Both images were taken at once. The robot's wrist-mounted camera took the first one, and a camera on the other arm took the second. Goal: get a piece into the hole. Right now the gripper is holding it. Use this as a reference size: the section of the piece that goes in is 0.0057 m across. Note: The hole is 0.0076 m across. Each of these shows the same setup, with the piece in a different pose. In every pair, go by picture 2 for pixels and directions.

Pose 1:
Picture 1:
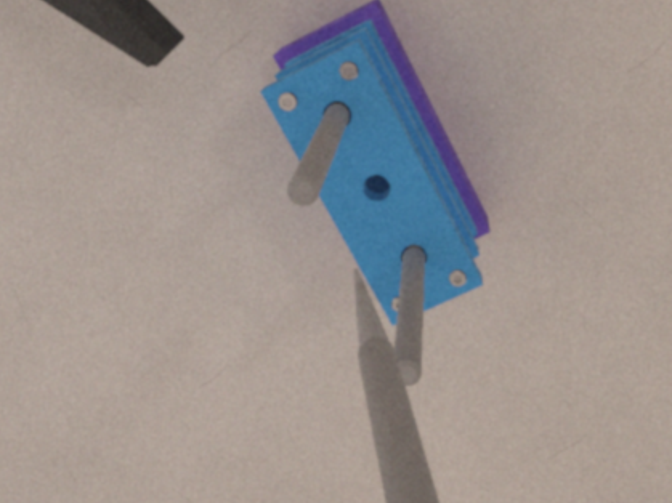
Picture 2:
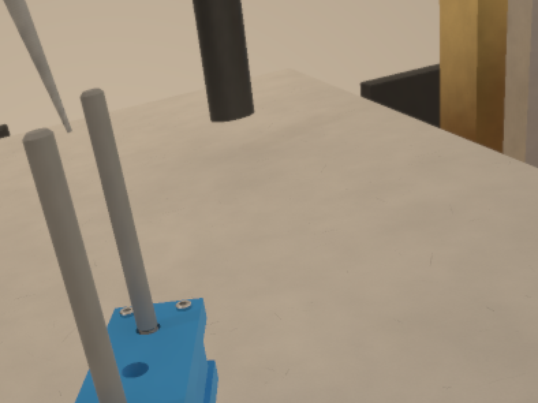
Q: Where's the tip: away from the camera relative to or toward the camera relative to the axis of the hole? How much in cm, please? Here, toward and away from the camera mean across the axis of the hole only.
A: toward, 0.15 cm

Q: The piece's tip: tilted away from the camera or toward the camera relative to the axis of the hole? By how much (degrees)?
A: toward, 4.4°

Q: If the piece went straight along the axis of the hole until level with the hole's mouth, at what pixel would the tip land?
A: [132, 373]

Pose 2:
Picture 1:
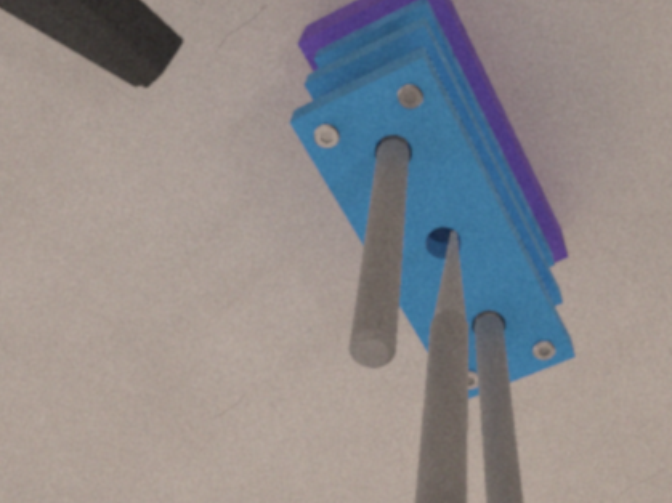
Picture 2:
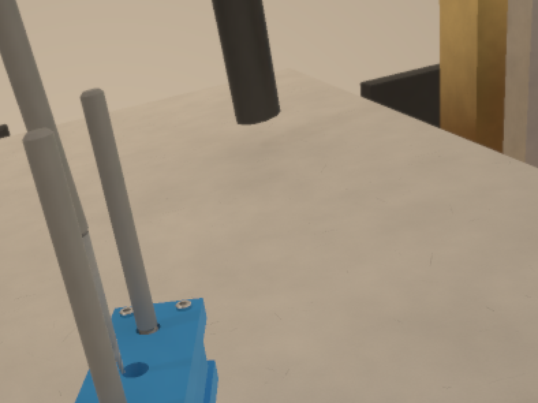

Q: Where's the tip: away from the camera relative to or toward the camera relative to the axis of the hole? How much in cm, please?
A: toward, 0.03 cm

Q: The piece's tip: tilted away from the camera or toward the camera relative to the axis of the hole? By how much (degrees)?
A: away, 5.6°

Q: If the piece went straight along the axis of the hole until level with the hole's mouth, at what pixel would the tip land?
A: [123, 373]

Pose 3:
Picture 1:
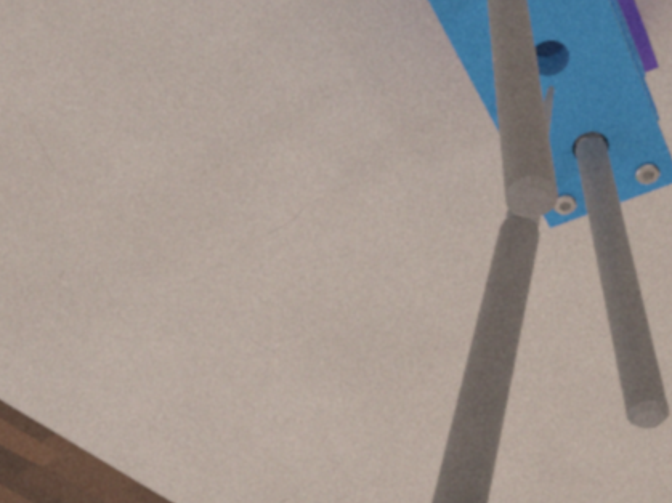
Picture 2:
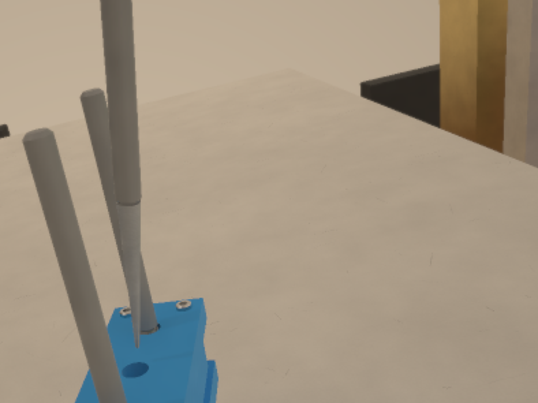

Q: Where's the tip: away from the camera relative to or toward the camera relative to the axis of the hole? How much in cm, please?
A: away, 0.25 cm

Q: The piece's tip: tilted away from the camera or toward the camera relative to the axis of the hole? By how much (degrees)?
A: away, 8.2°

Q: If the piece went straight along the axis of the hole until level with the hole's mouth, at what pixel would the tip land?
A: [141, 363]
